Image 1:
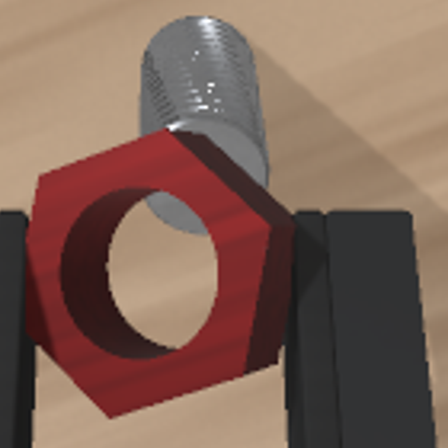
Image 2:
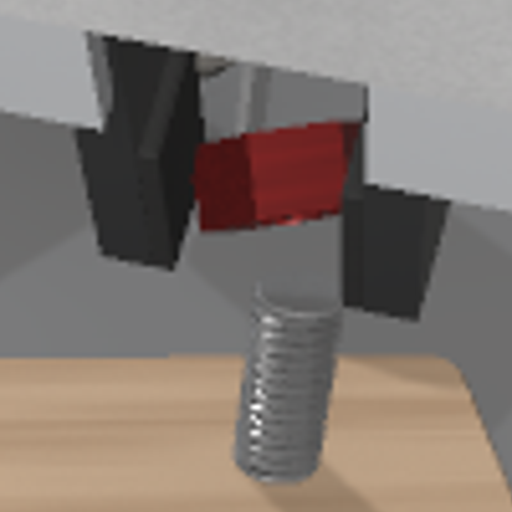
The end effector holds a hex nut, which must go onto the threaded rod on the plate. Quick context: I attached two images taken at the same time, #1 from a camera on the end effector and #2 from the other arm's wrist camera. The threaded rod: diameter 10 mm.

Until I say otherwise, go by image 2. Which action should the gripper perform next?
Tilt the hex nut's back end 15° right and 30° to the near side, pivoting on its leading end. Shift the hex nut 2.2 mm right and 2.1 mm to the far side. Then slide it straight on.
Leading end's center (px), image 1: (180, 267)
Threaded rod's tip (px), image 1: (204, 178)
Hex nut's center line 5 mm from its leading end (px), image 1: (156, 270)
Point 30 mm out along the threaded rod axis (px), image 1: (219, 426)
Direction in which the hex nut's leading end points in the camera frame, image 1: [0.34, 0.16, 0.93]
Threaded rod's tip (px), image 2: (300, 290)
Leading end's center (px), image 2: (289, 221)
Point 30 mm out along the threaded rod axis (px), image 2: (342, 10)
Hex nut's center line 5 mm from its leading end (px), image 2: (283, 170)
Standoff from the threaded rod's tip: 8.7 mm
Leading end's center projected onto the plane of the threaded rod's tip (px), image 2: (278, 297)
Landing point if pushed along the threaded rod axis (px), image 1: (179, 207)

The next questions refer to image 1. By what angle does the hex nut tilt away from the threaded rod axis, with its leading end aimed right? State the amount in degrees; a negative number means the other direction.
18

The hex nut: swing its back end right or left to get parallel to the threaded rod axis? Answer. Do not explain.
Right

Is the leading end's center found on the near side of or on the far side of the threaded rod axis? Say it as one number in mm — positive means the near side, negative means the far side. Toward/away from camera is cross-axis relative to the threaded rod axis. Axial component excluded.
-2.3

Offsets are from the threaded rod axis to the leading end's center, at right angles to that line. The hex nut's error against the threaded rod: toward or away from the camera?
Away
